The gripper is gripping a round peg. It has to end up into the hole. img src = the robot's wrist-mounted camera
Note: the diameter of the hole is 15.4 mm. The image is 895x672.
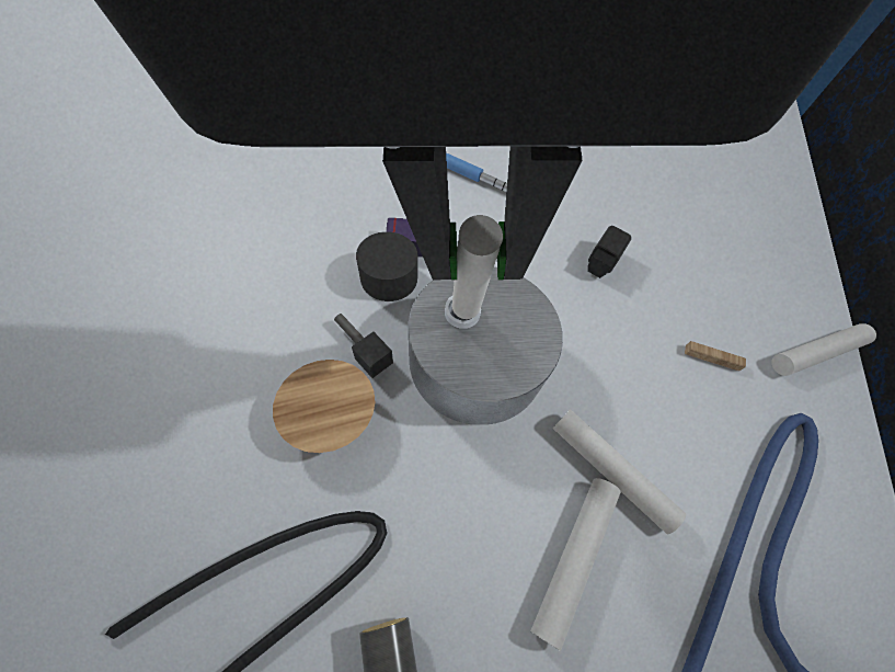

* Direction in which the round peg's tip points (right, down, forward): [-0.08, 0.21, 0.97]
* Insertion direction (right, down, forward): [-0.12, 0.46, 0.88]
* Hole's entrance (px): [463, 308]
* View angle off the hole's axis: 33°
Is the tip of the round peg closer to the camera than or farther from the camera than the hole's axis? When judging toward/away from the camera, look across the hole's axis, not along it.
Closer
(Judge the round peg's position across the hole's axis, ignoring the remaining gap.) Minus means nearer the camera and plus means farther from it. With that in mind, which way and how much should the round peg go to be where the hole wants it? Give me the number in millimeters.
+2.0 mm
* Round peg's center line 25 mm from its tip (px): [469, 288]
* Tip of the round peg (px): [466, 305]
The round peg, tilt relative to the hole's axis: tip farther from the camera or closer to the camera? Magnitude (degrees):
16° farther
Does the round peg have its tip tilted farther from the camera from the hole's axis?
Yes
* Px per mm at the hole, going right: 1.9
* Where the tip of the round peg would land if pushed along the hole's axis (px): [465, 311]
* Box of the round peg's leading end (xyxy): [452, 291, 480, 319]
